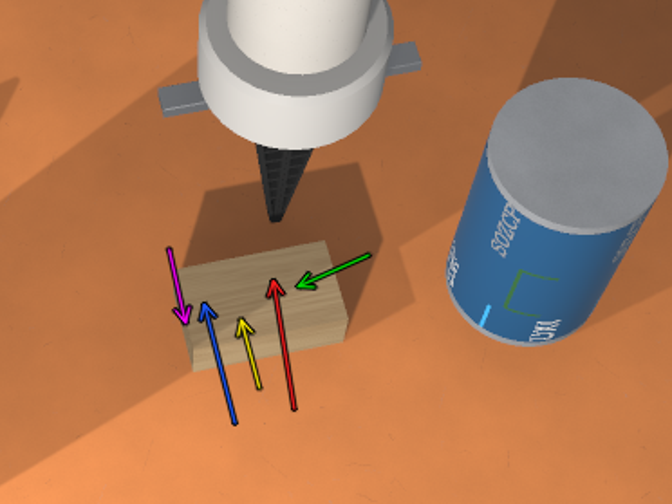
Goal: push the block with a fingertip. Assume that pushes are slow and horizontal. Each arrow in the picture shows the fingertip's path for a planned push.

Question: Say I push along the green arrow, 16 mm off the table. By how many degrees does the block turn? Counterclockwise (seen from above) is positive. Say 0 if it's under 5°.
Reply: 0

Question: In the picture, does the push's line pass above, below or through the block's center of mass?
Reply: Through it

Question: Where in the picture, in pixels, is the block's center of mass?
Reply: (259, 306)
